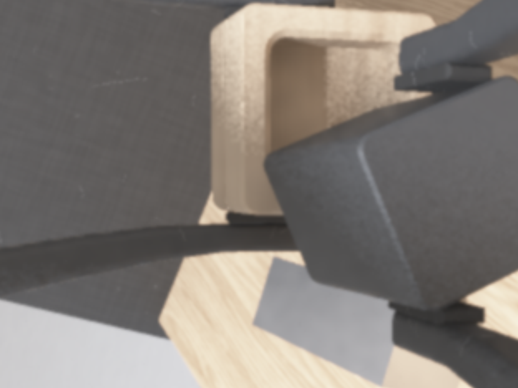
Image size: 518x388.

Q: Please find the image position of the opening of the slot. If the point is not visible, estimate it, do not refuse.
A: x=343, y=111

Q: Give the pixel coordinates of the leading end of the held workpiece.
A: x=349, y=195

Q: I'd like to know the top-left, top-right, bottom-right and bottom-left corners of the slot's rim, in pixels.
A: x=271, y=34, x=411, y=41, x=411, y=184, x=272, y=184

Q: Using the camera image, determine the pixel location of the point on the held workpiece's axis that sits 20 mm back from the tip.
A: x=393, y=194

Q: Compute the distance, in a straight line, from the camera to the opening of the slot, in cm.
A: 17.0 cm

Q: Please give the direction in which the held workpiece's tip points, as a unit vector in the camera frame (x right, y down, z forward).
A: [-0.36, -0.02, 0.93]

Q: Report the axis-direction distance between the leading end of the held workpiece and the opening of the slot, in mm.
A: 4.5

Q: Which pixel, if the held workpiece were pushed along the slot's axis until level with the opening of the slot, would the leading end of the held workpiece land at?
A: x=340, y=195

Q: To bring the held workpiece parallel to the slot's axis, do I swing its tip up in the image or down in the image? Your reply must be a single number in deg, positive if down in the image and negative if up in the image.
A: -1.2

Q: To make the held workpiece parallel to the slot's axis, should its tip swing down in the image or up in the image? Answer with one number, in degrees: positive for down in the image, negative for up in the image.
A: -1.2

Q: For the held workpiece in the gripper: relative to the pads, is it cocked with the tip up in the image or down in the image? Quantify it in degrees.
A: 1.1° down

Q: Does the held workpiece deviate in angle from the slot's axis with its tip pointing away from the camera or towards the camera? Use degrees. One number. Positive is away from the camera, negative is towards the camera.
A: +0.6

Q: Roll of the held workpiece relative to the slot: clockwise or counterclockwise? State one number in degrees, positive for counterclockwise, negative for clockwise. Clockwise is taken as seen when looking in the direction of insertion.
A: +23.0

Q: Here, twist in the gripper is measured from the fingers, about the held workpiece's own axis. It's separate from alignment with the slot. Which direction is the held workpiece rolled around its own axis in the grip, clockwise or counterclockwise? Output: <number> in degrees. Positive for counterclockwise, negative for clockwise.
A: +24.5

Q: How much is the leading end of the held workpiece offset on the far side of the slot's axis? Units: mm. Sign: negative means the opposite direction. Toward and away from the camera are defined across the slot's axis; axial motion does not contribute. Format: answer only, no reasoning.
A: -1.6

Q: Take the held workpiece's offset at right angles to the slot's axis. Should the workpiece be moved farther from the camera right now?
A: Yes

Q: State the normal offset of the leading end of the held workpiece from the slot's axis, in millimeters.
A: 12.6
